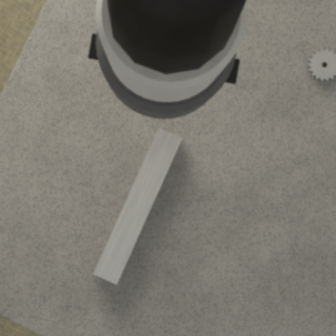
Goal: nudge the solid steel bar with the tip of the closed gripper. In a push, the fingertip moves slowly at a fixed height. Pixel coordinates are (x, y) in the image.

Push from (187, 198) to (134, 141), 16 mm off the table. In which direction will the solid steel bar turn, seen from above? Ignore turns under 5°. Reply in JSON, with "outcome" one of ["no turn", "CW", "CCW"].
{"outcome": "CCW"}
